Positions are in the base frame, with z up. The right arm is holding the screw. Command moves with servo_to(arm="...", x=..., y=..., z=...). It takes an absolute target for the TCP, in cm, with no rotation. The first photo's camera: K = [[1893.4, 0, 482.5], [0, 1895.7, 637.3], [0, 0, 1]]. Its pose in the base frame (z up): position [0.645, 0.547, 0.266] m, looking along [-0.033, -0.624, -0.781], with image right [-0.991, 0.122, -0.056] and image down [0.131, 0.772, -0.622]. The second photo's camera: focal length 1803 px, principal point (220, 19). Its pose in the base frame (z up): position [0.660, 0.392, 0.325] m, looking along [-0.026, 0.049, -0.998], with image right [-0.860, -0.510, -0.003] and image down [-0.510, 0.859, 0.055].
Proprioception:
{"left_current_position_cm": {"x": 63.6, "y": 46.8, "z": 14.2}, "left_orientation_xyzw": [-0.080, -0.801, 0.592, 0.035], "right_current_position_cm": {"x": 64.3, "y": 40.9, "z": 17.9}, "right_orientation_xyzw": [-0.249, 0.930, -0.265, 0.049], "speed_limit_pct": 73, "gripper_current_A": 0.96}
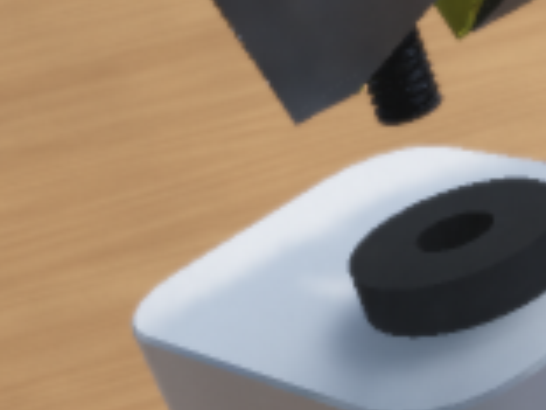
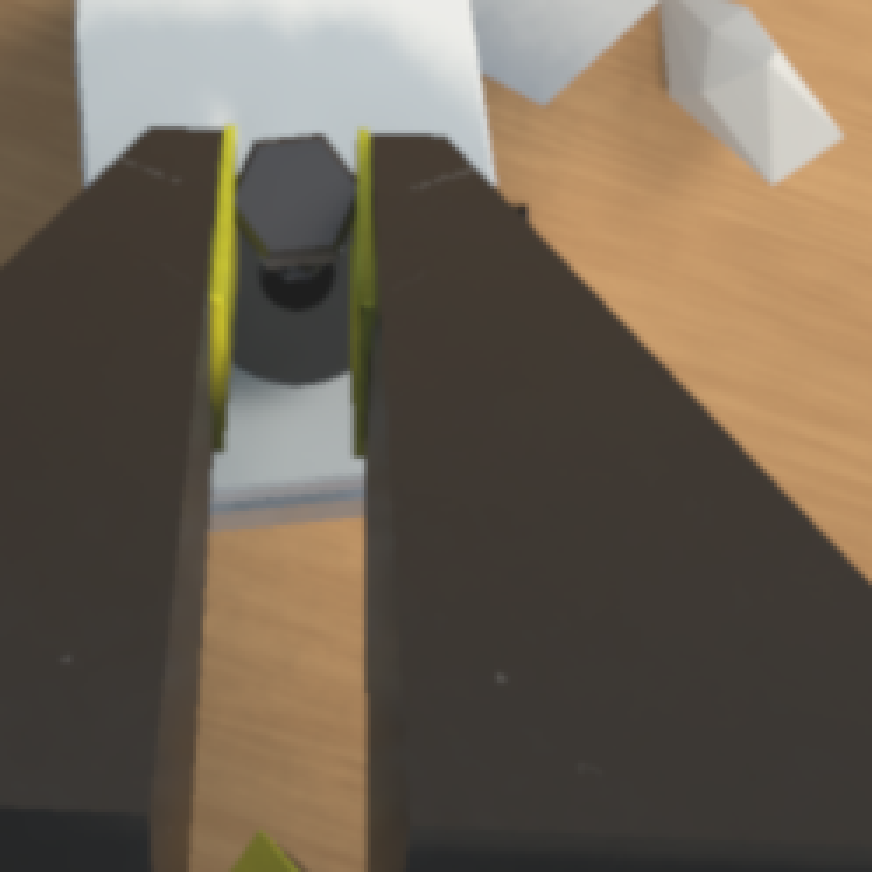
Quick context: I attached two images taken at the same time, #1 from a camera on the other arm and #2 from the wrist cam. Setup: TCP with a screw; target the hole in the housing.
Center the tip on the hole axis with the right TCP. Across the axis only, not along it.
servo_to(arm="right", x=64.3, y=40.9, z=17.9)

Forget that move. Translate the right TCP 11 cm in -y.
servo_to(arm="right", x=64.3, y=29.9, z=17.9)
